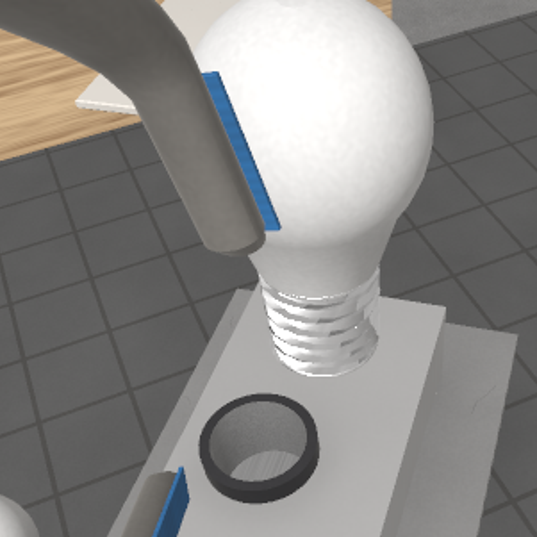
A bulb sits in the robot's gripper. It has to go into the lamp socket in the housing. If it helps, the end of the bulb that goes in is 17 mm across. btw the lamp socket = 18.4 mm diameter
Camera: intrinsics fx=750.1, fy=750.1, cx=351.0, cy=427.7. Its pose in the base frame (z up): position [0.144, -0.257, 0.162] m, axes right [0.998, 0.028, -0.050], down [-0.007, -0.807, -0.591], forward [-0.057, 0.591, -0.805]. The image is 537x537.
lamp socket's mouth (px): x=258, y=439
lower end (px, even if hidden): x=324, y=339
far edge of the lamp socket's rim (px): x=252, y=402
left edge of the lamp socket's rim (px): x=209, y=448
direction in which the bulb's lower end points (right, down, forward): [0.03, 0.59, 0.81]
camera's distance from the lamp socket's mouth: 14.2 cm
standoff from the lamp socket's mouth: 30.2 mm
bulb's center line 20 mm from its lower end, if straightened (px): x=312, y=234
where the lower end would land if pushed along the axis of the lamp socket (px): x=337, y=451

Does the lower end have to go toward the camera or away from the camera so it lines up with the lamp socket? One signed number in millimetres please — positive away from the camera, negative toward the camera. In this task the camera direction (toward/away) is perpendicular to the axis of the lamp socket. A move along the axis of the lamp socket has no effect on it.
+6.0

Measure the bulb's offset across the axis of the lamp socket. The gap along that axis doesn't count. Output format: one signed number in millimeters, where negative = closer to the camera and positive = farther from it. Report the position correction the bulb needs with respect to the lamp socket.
6.0

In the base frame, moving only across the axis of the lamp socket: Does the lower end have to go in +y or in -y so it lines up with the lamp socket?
+y

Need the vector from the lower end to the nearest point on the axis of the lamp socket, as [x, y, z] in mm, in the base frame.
[-15.1, 2.7, 0.0]

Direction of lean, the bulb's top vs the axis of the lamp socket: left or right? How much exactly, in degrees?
1° right

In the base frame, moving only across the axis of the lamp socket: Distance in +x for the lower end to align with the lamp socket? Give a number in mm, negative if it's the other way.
-15.1

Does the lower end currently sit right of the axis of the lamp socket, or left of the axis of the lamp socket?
right

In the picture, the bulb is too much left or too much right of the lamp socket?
Too much right

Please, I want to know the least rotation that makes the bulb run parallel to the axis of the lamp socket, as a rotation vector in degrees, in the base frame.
[0, -1, 0]

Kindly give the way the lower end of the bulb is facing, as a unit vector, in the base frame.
[-0.02, 0.01, -1.00]
